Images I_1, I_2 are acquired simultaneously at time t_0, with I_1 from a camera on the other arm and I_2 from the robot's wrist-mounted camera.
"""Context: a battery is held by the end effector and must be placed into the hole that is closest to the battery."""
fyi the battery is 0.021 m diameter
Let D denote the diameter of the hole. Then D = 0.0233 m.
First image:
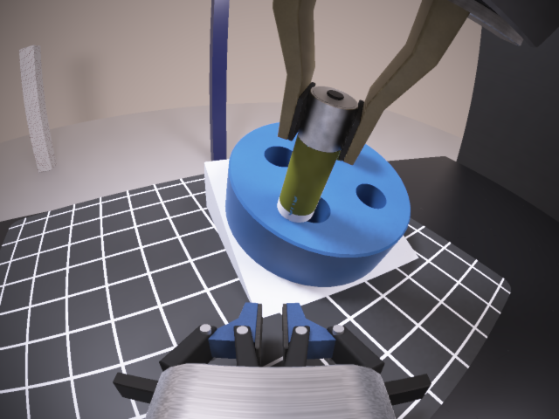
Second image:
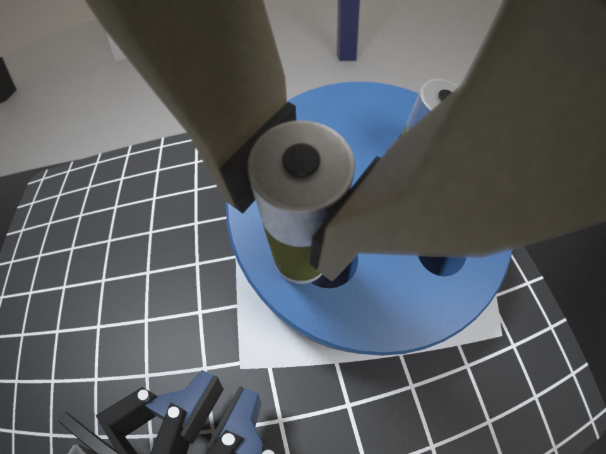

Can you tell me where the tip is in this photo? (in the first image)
(295, 208)

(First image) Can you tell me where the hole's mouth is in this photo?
(311, 207)

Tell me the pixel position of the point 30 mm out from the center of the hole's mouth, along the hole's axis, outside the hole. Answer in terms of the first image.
(328, 168)

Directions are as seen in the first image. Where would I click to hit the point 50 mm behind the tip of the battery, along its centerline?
(321, 135)

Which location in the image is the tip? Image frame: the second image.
(301, 257)

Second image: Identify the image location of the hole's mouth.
(328, 258)

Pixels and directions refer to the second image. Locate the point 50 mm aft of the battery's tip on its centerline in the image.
(301, 204)

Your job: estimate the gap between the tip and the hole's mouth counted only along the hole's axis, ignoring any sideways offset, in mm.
0.2 mm

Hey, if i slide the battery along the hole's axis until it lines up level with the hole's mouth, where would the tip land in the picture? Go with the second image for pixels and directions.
(301, 257)

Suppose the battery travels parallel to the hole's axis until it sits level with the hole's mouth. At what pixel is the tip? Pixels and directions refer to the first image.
(295, 208)

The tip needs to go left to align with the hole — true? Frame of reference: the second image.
no

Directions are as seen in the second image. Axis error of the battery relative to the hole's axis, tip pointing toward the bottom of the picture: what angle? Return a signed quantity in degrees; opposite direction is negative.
0

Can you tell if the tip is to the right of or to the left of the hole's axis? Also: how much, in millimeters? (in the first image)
left, 8.6 mm

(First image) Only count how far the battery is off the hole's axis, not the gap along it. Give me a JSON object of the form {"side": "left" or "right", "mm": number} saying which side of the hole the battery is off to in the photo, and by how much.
{"side": "left", "mm": 8.6}
